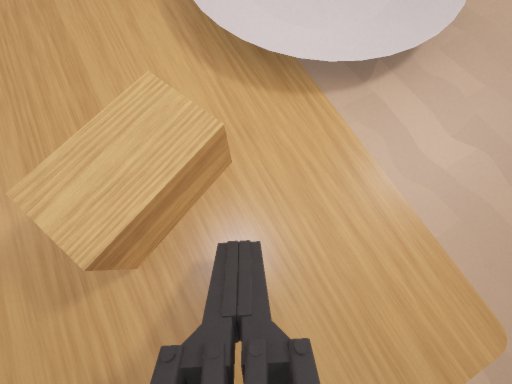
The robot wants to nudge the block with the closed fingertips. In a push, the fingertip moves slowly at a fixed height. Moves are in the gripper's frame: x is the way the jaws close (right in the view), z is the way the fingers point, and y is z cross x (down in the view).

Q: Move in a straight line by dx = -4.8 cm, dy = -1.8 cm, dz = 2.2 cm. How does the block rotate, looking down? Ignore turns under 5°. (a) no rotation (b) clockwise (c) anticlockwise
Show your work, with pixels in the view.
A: The push goes from [240, 254] to [155, 207].
In the view, it goes mostly left.
The center of mass is at [142, 174]. Projected to the push's height, it's at [152, 182].
The push's line passes below the center of mass.
Pushing left, below the center of mass, turns it clockwise.
Answer: b
